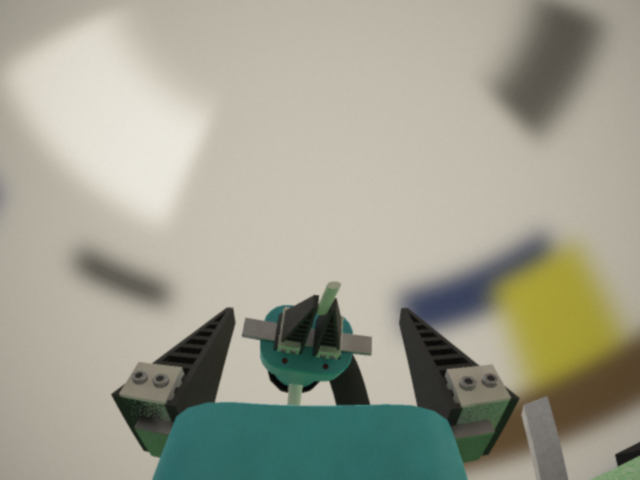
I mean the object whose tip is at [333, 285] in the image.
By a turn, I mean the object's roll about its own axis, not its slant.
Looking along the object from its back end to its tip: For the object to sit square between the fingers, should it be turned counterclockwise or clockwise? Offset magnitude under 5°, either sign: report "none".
Counterclockwise
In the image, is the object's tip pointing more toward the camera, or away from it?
Toward
